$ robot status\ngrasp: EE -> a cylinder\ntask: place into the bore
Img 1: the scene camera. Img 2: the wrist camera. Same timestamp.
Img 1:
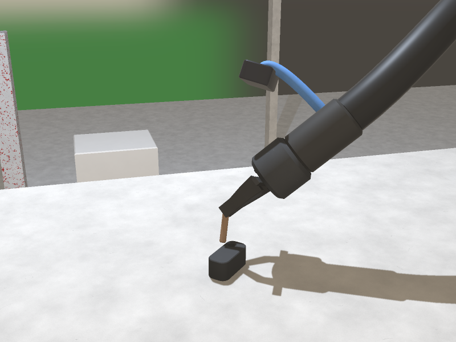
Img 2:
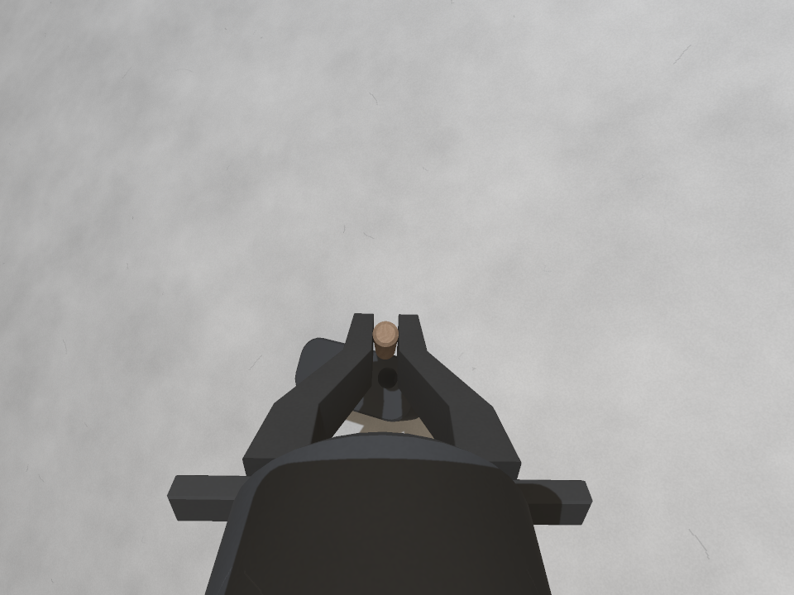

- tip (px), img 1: (222, 242)
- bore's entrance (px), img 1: (231, 245)
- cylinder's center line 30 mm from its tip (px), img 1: (225, 218)
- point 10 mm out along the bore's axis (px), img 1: (231, 237)
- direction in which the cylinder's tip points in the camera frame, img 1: [-0.11, 0.99, -0.01]
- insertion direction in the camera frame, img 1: [0.00, 0.94, 0.34]
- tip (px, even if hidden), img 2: (385, 349)
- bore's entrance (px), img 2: (387, 377)
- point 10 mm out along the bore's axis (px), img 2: (378, 376)
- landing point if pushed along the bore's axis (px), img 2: (387, 350)
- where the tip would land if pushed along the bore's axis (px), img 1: (222, 244)
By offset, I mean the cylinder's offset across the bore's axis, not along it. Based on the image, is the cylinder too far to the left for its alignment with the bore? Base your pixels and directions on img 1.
Yes
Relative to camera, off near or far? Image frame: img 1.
Far
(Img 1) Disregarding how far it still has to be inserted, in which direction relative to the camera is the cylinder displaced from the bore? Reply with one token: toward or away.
away
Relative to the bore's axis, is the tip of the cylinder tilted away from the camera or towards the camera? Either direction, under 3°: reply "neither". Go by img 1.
towards
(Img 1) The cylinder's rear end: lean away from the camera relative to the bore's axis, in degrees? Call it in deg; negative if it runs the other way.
20.6
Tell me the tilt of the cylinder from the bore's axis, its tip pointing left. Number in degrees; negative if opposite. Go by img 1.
6.2
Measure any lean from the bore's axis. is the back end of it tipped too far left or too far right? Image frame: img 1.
right
